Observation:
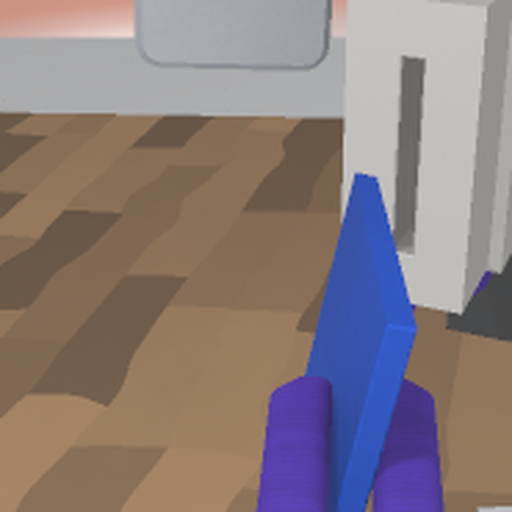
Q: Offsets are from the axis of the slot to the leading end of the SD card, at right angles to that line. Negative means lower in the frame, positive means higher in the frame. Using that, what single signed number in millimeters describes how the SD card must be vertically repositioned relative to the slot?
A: +3 mm

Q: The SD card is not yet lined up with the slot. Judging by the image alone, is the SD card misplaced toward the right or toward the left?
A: Toward the right

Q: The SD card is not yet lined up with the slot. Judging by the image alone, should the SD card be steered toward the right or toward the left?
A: Toward the left

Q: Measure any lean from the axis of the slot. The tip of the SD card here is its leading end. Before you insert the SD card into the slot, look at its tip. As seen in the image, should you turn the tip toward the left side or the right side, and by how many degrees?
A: The right side, 23 degrees

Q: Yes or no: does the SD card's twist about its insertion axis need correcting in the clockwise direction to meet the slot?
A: No

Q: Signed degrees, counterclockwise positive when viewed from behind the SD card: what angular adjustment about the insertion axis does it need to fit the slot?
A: +11

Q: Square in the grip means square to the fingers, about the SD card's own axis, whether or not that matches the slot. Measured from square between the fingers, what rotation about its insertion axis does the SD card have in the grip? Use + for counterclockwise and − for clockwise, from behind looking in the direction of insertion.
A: -13°

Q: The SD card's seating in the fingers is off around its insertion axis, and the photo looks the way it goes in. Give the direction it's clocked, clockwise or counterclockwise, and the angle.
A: clockwise, 13°

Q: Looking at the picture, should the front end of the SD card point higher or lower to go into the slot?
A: higher

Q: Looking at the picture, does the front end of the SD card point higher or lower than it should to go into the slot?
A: lower
